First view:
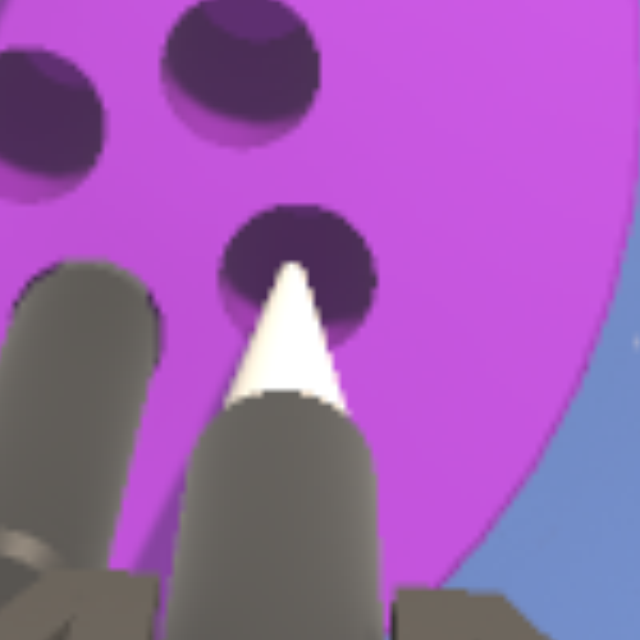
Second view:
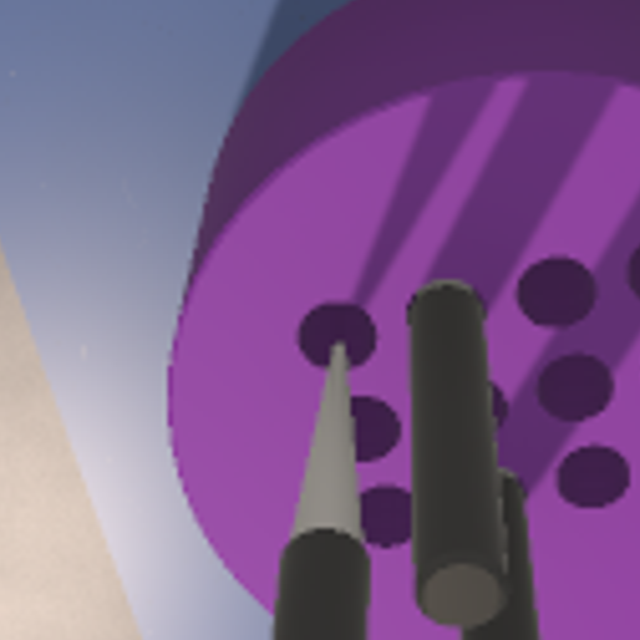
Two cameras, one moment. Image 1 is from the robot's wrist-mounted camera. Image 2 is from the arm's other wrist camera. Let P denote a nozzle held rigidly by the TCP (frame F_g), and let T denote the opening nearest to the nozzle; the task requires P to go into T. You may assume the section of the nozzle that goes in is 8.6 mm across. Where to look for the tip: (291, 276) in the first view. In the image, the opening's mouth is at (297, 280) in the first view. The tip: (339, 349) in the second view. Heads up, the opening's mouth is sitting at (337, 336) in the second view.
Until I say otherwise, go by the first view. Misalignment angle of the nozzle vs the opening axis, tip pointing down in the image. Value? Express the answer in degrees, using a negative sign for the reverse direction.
0.0

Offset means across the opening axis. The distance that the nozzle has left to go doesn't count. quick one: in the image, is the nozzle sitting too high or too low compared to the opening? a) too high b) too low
a

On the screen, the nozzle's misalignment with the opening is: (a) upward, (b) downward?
(a) upward

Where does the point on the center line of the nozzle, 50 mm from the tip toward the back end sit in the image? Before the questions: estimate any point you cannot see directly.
(281, 487)

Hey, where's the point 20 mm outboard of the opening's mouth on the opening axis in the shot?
(292, 352)

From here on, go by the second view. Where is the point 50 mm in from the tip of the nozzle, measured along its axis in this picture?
(324, 571)

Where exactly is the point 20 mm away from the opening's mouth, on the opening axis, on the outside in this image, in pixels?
(332, 413)

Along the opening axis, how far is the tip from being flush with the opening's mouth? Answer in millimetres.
2 mm

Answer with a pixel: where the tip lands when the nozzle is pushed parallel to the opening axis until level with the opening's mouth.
(339, 341)

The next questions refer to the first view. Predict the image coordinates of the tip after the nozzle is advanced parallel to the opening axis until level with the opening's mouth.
(292, 269)
